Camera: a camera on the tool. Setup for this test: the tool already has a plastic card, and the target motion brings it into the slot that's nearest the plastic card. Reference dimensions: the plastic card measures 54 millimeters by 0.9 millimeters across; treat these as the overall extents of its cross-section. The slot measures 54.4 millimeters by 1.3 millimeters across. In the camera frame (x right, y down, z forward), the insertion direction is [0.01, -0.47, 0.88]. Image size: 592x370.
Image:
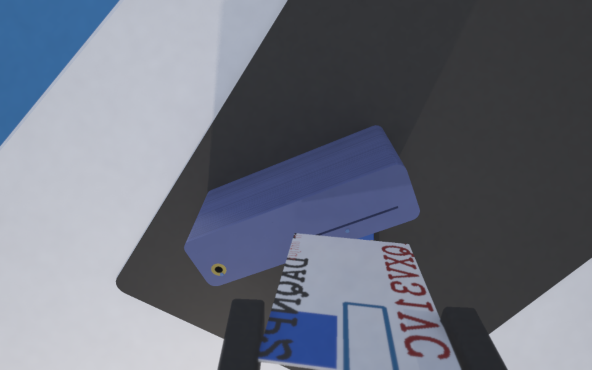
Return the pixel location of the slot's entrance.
[344, 225]
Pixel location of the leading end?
[350, 239]
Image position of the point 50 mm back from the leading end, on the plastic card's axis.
[354, 297]
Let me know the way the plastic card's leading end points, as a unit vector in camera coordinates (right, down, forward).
[0.11, -0.27, 0.96]
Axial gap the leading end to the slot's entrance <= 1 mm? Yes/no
No
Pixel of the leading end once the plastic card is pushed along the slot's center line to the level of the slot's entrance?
[348, 227]
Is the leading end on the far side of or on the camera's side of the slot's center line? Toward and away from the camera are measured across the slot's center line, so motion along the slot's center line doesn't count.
Far side
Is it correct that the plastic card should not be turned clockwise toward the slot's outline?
Yes
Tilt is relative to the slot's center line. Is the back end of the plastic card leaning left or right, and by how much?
Left, 3°
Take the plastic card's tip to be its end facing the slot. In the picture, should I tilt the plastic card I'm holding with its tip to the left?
Yes
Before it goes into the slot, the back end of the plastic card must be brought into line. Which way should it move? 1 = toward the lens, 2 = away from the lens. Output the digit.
2
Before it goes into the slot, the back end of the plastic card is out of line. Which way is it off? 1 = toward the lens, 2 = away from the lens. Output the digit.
1
